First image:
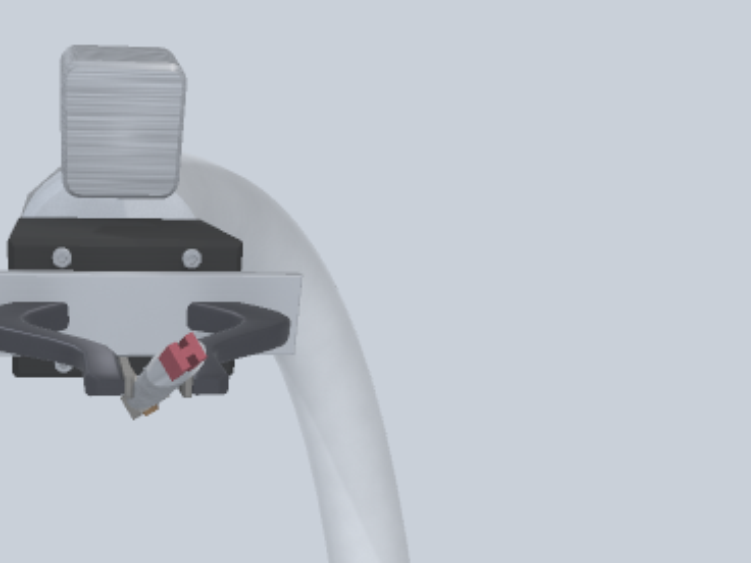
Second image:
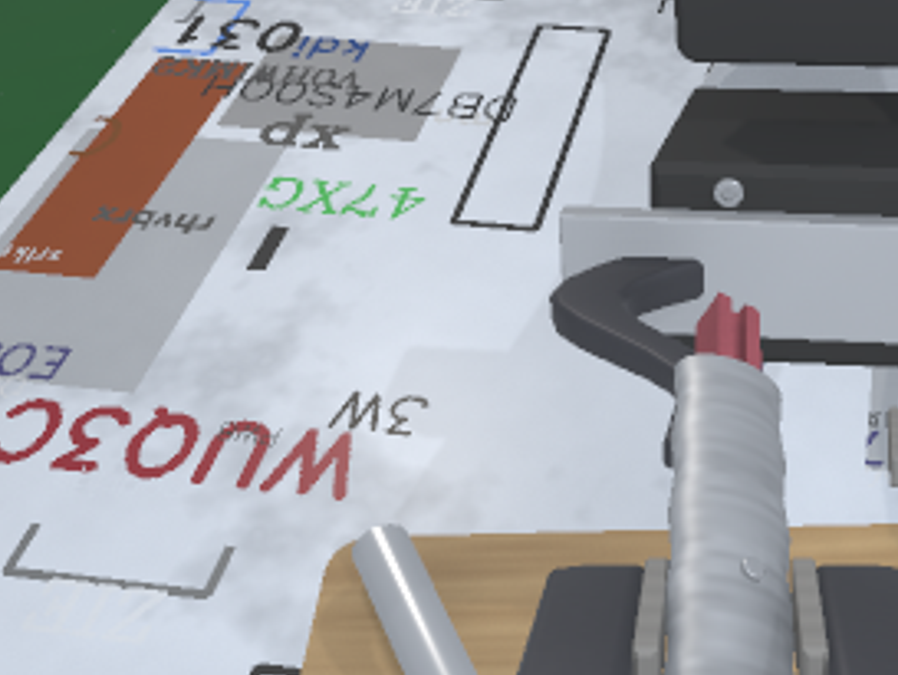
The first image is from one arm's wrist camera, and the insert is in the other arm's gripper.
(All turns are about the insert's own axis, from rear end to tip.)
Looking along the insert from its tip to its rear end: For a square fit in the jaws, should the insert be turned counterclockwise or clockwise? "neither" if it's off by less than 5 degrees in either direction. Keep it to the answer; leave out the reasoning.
clockwise
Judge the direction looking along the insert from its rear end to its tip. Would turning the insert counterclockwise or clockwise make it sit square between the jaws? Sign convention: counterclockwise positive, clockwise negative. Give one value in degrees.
+30
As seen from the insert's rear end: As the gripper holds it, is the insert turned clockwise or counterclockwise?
clockwise
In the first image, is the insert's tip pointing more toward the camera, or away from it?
toward
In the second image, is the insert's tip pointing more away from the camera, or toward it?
away
